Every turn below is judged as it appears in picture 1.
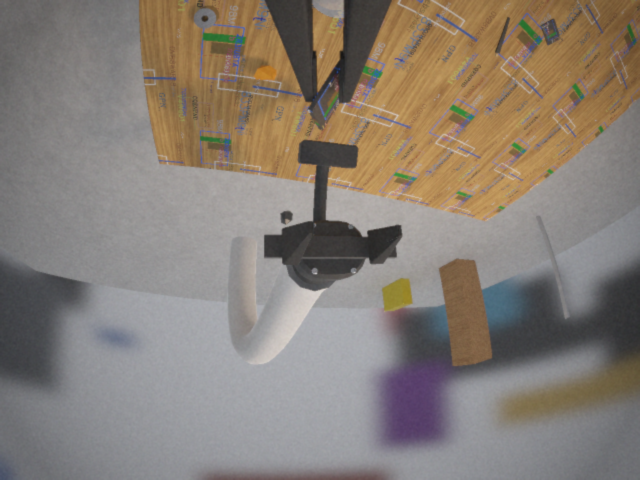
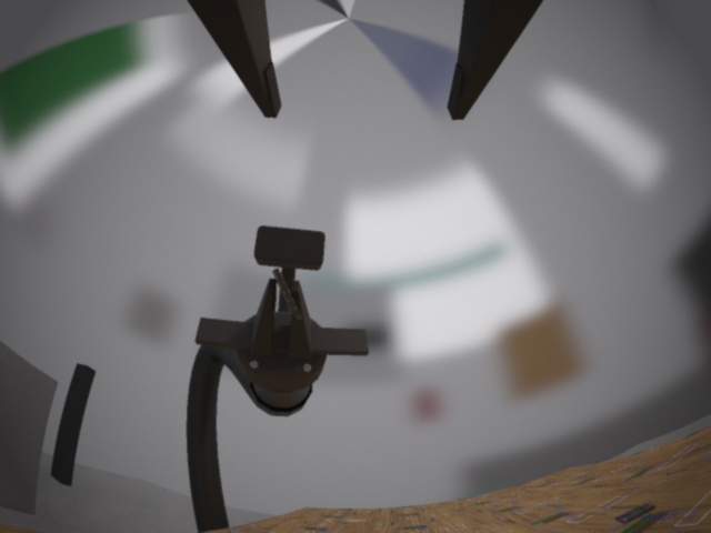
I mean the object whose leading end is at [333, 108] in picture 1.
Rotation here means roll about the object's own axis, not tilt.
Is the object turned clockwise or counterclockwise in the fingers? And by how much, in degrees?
Clockwise, 29 deg
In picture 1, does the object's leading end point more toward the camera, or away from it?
Away
